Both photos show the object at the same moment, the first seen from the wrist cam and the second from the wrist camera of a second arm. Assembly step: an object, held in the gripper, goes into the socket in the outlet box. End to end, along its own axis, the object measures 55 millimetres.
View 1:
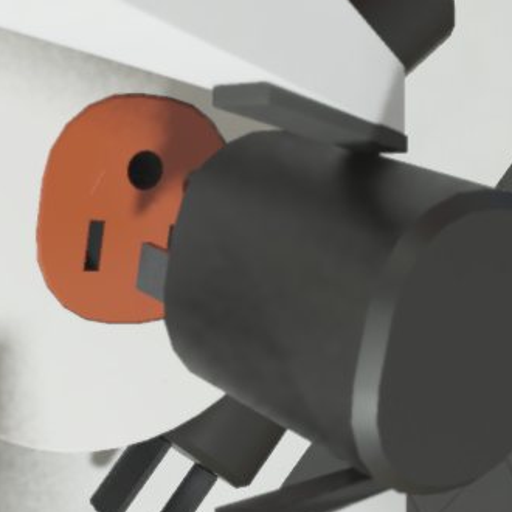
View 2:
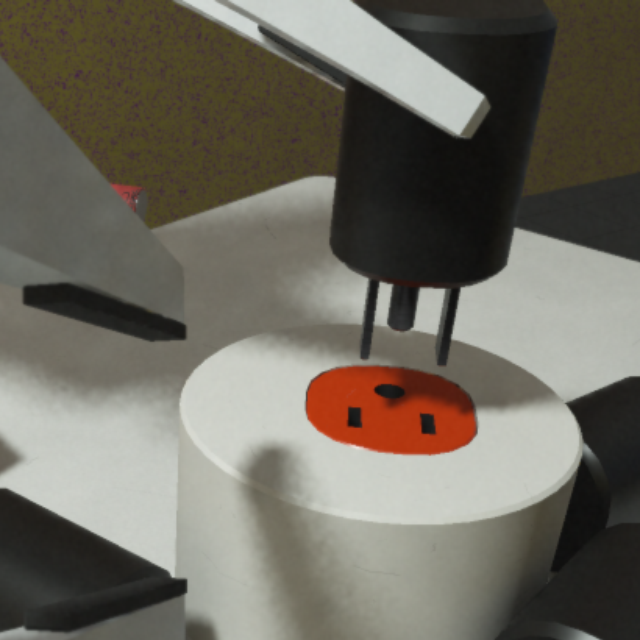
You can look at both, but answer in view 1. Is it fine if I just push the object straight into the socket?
Yes. It's lined up and straight, so push it straight in.
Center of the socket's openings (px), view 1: (139, 211)
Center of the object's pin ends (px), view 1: (189, 228)
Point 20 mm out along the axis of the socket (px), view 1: (217, 241)
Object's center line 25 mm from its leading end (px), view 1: (300, 276)
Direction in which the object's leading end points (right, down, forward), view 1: [-0.65, -0.28, 0.71]
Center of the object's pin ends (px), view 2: (401, 341)
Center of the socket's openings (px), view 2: (390, 406)
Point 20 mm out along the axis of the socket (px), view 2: (406, 303)
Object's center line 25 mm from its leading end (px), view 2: (423, 201)
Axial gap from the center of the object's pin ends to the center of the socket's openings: 12.8 mm
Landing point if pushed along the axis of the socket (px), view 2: (391, 405)
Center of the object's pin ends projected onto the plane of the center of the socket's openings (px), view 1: (140, 210)
